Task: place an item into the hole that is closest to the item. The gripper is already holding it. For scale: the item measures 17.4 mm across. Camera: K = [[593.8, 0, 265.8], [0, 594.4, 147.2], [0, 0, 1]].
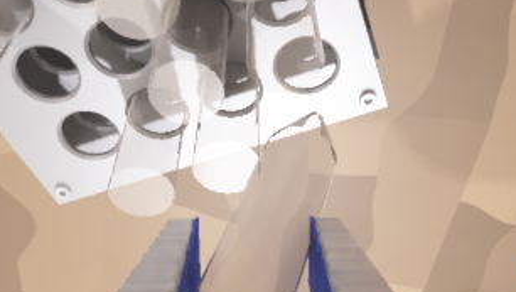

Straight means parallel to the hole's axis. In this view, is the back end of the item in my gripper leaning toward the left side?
Yes
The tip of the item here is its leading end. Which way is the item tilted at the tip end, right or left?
Right
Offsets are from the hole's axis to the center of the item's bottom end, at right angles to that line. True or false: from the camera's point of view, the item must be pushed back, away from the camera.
True
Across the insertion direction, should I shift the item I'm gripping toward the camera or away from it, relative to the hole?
I should shift it away from the camera.
